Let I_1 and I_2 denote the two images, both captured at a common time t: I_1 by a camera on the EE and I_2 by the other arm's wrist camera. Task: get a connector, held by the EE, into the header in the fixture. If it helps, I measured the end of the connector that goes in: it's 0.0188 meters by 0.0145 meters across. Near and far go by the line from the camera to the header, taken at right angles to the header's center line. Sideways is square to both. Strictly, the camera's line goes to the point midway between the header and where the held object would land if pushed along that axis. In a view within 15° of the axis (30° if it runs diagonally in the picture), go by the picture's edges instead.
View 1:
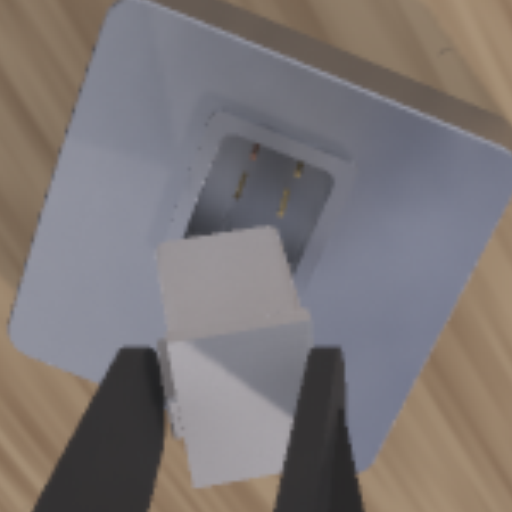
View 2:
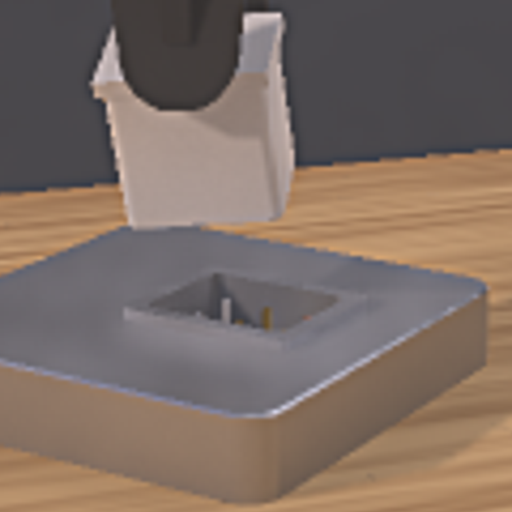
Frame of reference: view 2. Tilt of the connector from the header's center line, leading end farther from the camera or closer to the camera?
Farther

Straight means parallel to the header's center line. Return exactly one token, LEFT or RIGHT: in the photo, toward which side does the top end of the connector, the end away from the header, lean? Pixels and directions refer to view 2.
LEFT

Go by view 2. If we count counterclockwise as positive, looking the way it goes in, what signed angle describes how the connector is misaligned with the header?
25°

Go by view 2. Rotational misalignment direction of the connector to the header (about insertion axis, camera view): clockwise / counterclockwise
counterclockwise

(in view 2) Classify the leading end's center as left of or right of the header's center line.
Left

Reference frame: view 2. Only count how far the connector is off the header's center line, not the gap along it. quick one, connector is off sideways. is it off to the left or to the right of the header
to the left

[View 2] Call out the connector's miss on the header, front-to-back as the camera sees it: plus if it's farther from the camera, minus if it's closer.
+2.9 mm

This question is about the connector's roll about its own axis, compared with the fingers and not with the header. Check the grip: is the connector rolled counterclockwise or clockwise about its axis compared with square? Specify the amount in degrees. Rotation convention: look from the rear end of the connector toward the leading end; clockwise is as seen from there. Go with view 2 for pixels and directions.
Clockwise, 1 deg

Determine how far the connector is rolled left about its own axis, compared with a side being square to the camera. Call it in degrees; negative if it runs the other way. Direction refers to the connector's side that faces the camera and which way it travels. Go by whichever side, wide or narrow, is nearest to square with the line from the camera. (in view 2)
13
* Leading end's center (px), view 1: (224, 299)
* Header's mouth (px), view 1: (254, 217)
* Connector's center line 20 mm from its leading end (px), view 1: (249, 405)
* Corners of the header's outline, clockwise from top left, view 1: (224, 129), (338, 175), (283, 300), (175, 257)
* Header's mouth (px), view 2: (246, 301)
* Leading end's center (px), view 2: (213, 194)
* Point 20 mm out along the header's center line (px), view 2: (246, 141)
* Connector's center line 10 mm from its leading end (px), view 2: (201, 122)
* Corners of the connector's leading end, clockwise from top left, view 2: (147, 167), (296, 158), (283, 222), (126, 230)
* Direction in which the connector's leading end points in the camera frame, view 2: [0.10, 0.90, 0.43]
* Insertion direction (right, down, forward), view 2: [-0.01, 0.98, 0.18]
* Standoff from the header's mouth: 12.7 mm
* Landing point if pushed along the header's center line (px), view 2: (213, 294)
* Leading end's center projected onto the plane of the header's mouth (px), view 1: (239, 248)
